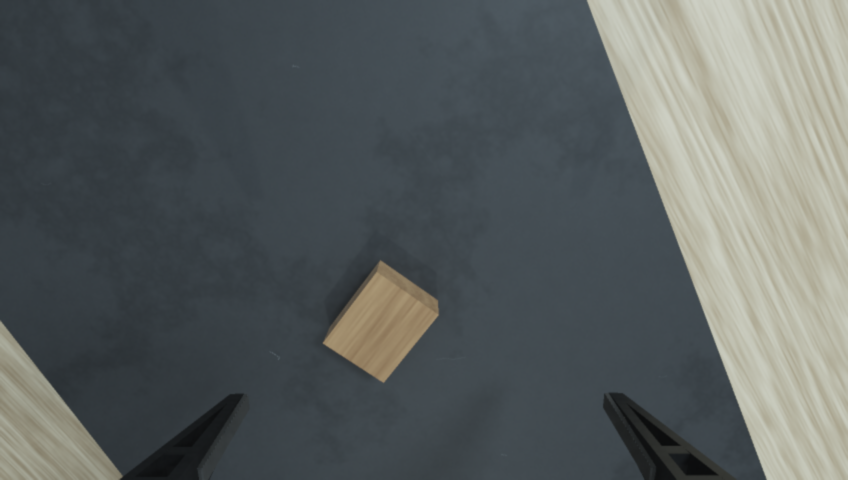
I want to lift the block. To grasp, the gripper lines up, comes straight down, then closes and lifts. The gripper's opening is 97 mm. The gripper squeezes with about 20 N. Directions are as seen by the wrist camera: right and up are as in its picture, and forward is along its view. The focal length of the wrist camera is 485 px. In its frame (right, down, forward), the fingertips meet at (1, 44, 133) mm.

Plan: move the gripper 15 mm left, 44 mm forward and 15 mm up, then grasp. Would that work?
Yes.

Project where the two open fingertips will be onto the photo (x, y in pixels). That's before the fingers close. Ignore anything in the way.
(250, 320) and (516, 319)

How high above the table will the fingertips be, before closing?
8 mm
